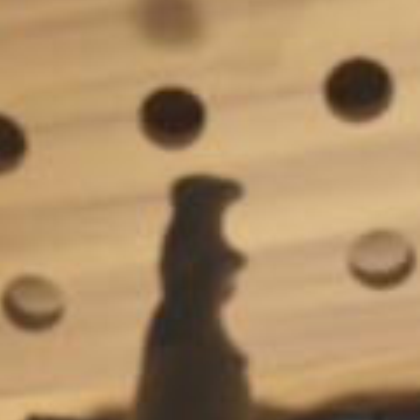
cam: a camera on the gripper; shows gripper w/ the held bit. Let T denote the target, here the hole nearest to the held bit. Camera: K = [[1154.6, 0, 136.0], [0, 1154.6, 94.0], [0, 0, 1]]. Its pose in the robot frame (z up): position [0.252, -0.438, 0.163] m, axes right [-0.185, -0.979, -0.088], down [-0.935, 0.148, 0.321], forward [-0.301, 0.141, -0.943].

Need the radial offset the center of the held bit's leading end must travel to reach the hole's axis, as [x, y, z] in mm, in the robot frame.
[1.1, 5.1, 0.0]
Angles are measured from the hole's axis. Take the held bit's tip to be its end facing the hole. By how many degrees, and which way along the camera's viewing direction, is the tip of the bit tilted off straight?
6° away from the camera
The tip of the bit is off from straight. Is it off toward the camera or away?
away
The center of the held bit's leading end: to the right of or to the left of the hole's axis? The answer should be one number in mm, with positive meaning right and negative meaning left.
5.2
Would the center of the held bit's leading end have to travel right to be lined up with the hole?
no
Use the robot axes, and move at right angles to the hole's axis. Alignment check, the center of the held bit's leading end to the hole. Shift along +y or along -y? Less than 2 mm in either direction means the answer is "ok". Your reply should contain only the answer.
+y
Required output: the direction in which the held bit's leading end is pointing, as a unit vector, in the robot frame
[-0.10, 0.02, -0.99]
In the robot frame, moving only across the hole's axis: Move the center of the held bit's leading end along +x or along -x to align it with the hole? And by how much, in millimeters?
1.1 mm +x
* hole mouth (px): (172, 118)
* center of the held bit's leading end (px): (208, 190)
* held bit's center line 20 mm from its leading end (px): (203, 256)
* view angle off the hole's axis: 20 degrees
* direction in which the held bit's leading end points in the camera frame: [0.08, -0.22, 0.97]
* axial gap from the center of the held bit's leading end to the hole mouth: 22.1 mm
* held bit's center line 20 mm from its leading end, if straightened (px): (201, 276)
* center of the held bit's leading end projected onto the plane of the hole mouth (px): (213, 120)
